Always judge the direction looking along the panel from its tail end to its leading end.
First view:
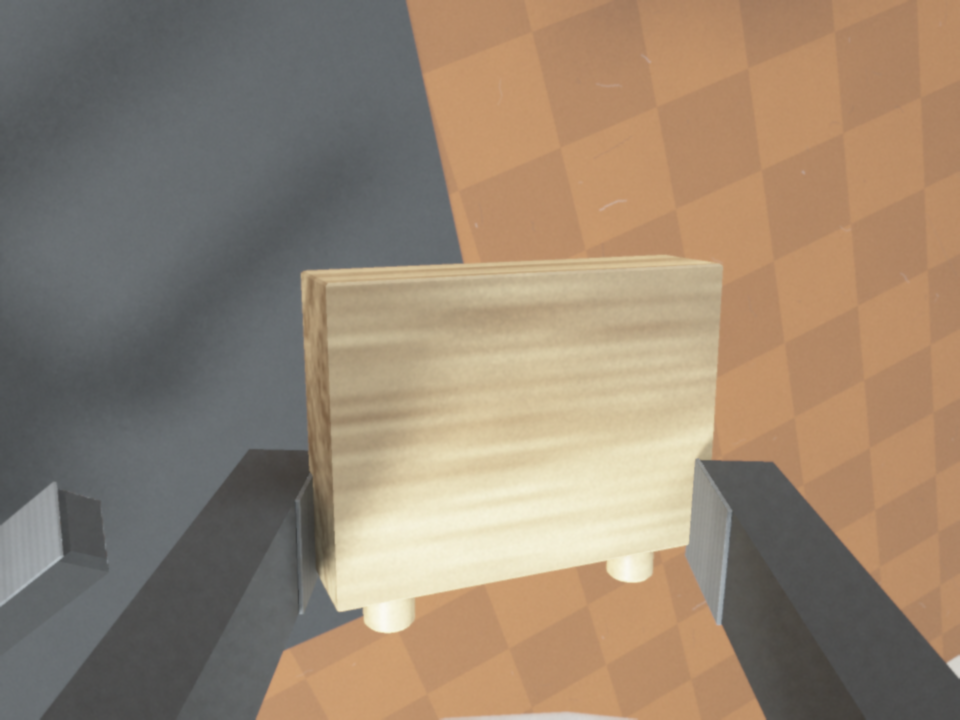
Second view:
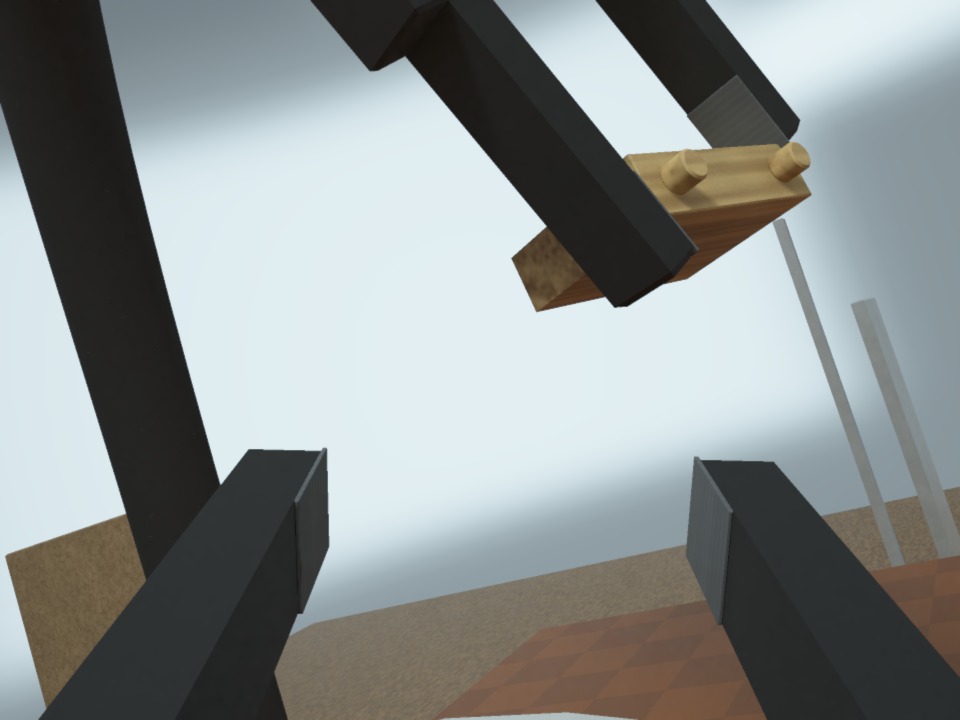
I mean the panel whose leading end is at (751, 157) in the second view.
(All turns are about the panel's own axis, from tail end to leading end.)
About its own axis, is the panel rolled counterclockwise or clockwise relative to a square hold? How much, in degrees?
counterclockwise, 23 degrees
